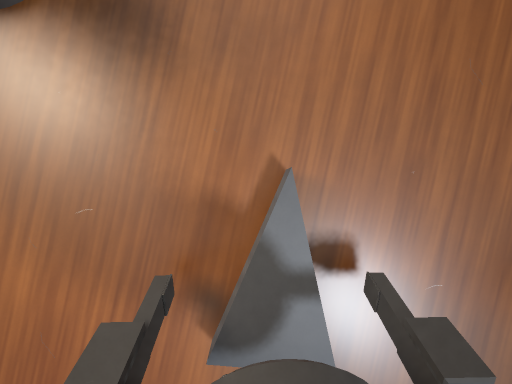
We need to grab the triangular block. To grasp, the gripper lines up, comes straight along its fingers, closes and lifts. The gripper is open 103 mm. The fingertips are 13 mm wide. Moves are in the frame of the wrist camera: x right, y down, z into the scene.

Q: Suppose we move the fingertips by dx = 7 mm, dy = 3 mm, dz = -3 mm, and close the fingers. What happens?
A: It's held firmly, and lifts cleanly.

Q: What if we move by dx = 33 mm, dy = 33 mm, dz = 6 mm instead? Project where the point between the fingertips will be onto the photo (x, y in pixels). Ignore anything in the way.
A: (328, 338)

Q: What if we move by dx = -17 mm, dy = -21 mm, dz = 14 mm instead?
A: (239, 240)

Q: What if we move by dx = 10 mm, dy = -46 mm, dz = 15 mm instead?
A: (285, 197)
